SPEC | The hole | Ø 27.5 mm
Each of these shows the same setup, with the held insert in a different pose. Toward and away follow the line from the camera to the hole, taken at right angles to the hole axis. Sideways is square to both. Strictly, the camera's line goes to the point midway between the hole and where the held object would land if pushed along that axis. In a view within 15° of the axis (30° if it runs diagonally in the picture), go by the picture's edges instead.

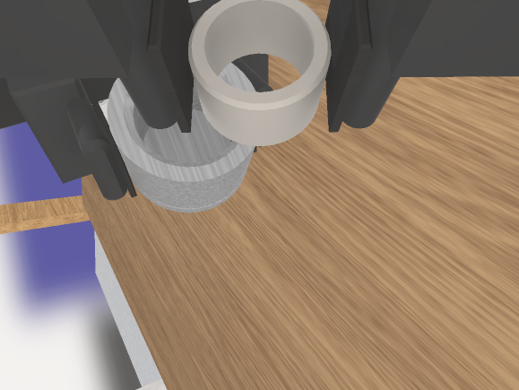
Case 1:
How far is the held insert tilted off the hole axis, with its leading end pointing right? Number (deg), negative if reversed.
+10

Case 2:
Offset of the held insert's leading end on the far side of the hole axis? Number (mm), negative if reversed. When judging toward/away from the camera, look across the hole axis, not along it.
-4
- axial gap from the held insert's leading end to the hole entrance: 18 mm

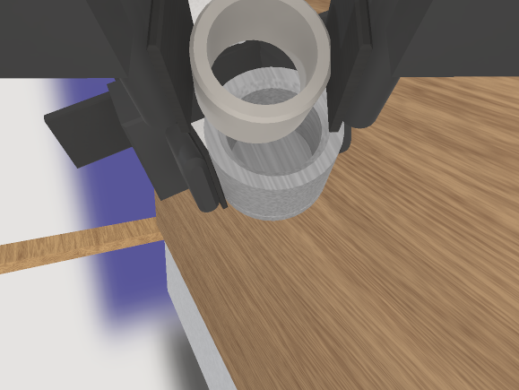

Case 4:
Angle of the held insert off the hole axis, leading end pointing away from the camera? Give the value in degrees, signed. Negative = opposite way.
+14

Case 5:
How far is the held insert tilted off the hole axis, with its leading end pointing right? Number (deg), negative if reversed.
-7

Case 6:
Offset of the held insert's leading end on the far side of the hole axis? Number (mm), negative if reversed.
-5
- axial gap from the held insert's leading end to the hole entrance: 24 mm

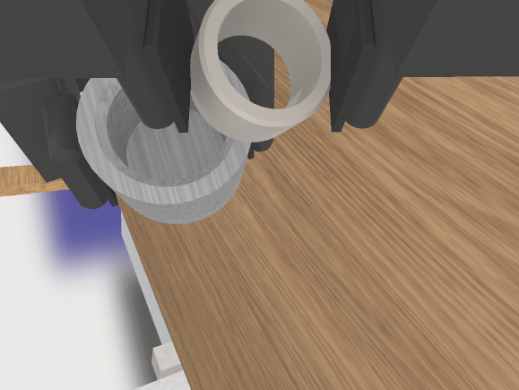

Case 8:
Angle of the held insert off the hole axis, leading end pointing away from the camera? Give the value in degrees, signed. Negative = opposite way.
+10

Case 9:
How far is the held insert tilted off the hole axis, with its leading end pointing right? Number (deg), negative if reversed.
-11

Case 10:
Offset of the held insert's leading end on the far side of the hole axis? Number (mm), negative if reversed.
+5
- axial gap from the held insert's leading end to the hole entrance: 8 mm

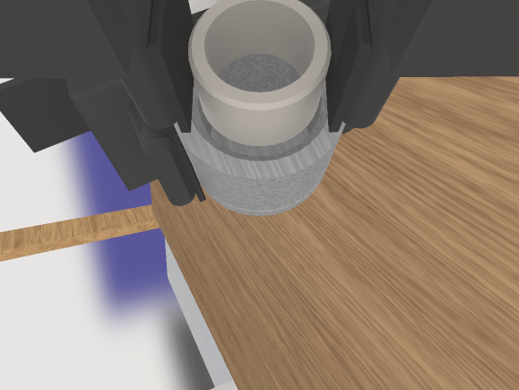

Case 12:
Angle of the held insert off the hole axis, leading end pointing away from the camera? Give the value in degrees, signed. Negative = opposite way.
0

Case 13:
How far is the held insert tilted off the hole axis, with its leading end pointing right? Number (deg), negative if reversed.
0

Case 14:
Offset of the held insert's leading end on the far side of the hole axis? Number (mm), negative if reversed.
0
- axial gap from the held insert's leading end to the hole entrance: 1 mm

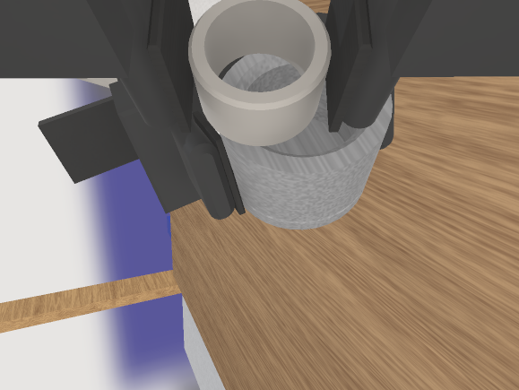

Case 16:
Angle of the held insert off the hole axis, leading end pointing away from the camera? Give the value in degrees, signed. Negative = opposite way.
+10

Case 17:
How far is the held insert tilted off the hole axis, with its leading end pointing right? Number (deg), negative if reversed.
-3

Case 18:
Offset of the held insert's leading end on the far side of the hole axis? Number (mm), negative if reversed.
-1
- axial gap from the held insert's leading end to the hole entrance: 4 mm

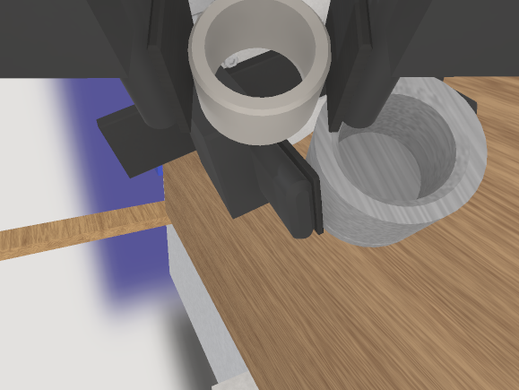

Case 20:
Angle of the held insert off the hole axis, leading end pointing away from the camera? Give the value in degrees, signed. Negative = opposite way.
+3

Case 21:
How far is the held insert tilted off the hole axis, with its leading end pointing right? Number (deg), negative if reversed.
-3
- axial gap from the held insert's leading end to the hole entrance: 8 mm
